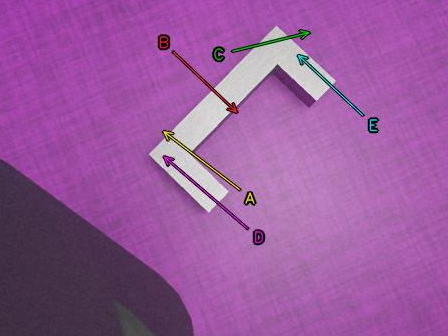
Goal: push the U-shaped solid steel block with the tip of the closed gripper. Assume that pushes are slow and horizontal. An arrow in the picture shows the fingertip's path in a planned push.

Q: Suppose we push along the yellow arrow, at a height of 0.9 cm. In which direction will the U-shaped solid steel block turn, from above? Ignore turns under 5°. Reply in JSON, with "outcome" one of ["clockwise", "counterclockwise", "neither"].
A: {"outcome": "clockwise"}
